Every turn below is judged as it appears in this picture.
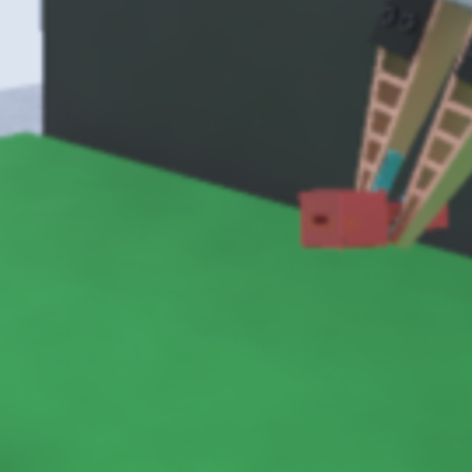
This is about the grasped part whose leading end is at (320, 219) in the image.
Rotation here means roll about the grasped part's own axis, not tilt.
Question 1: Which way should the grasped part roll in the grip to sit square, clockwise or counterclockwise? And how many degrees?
clockwise, 19.8°

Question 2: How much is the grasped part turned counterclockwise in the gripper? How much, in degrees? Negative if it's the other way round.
19.8
